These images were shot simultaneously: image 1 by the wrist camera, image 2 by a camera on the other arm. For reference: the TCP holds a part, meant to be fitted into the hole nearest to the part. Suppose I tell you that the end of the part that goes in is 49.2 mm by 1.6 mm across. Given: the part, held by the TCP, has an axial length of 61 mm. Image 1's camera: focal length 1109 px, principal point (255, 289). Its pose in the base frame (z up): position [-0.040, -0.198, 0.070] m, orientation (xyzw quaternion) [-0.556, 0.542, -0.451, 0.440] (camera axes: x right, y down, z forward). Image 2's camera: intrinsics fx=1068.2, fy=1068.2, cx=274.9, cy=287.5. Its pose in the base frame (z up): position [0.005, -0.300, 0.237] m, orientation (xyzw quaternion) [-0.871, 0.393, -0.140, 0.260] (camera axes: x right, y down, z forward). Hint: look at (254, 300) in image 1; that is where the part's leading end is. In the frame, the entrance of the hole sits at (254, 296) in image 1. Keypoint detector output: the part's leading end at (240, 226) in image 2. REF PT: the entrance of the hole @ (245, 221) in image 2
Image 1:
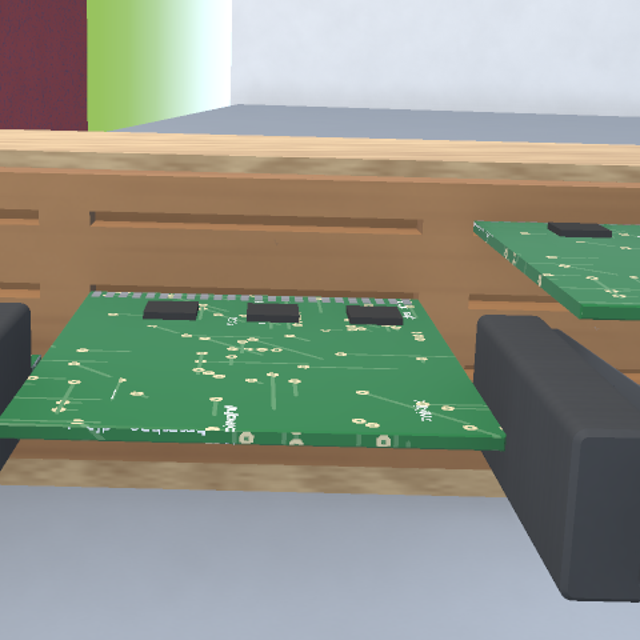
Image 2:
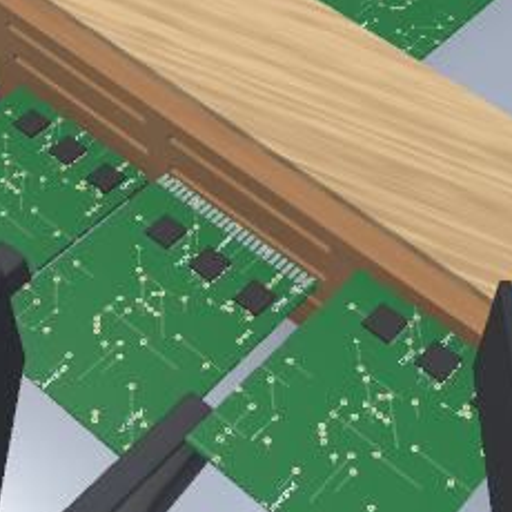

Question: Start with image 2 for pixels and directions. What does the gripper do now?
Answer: It's lined up and straight, so slide it straight in.
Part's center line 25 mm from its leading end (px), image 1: (253, 342)
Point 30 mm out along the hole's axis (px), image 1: (253, 346)
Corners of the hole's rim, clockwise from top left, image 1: (90, 284), (419, 292), (418, 307), (90, 299)
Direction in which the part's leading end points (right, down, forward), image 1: [0.00, -0.21, 0.98]
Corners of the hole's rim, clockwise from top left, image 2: (169, 164), (326, 276), (325, 282), (170, 171)
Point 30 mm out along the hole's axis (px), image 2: (157, 298)
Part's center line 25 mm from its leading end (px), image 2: (167, 290)
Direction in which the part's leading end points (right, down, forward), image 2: [0.65, -0.61, 0.45]
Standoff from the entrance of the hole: 1.7 mm
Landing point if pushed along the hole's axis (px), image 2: (245, 222)
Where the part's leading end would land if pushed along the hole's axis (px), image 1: (254, 297)
